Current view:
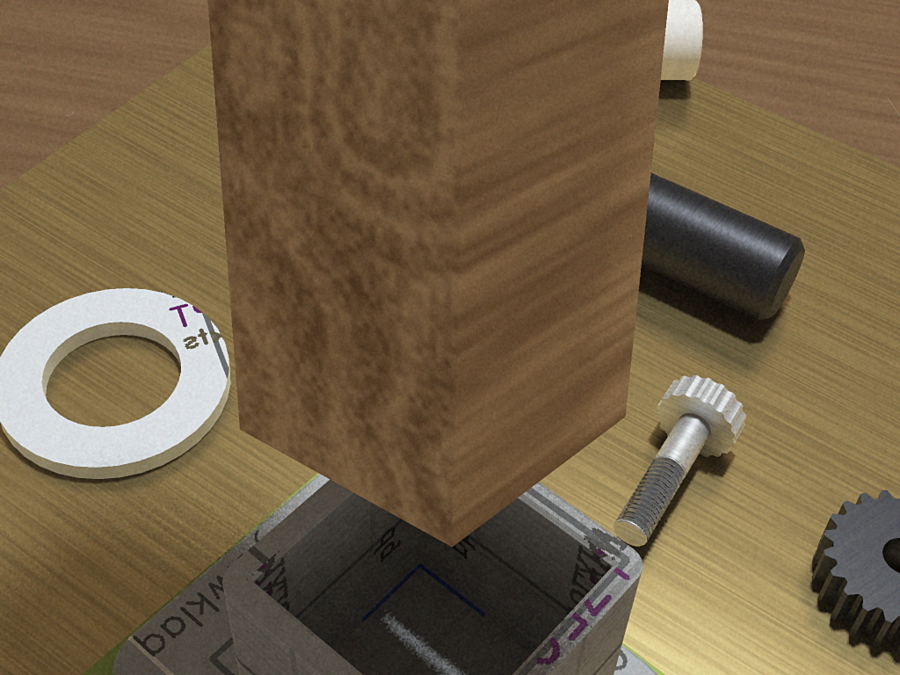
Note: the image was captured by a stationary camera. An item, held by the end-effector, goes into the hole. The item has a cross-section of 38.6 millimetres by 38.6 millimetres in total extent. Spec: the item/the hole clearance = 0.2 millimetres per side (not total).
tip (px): (435, 423)
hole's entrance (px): (434, 571)
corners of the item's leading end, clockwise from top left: (239, 429), (421, 326), (625, 416), (452, 547)
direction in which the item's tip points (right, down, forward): [-0.02, 0.86, 0.51]
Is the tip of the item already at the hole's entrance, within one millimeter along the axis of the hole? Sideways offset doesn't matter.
no
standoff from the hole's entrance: 27.0 mm
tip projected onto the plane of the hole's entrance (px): (430, 528)
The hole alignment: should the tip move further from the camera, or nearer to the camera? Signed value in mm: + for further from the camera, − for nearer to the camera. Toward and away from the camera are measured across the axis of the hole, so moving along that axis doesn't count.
-7.7
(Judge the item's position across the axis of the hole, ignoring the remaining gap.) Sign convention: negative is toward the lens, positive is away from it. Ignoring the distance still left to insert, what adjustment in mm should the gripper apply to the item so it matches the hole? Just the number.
-7.7
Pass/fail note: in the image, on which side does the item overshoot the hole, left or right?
Left
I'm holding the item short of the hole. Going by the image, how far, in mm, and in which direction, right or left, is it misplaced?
0.9 mm, left
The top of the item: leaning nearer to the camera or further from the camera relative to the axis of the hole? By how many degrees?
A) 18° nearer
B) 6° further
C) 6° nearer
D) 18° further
D
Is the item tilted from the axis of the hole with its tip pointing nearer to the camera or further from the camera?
nearer
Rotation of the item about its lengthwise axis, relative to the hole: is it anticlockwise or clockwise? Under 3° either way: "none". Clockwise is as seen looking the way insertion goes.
none
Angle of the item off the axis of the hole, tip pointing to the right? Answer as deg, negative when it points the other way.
1
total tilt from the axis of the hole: 18°
